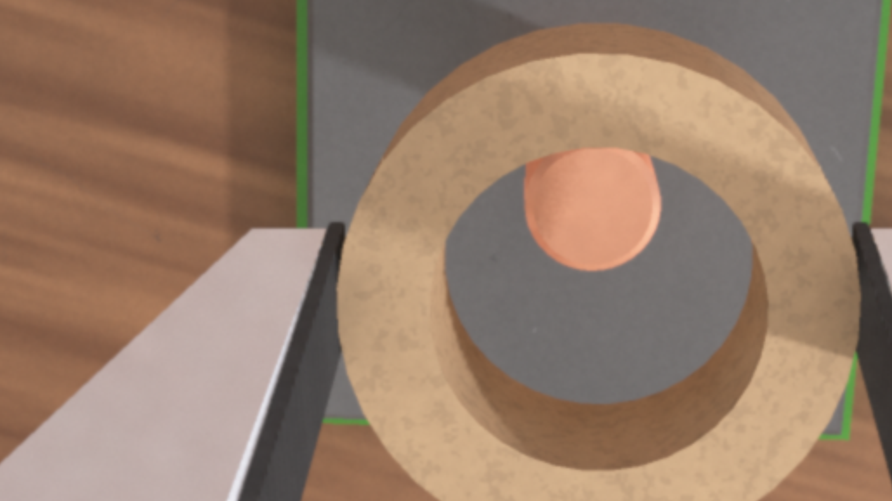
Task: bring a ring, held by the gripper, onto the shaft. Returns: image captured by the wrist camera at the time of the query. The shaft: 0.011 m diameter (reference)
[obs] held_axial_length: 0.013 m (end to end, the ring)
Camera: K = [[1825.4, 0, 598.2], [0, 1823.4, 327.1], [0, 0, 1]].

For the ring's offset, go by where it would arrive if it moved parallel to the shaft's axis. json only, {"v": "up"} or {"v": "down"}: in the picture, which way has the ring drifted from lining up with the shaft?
{"v": "down"}

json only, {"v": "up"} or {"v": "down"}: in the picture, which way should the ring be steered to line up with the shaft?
{"v": "up"}

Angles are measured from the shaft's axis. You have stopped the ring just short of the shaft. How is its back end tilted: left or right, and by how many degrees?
Left, 2°
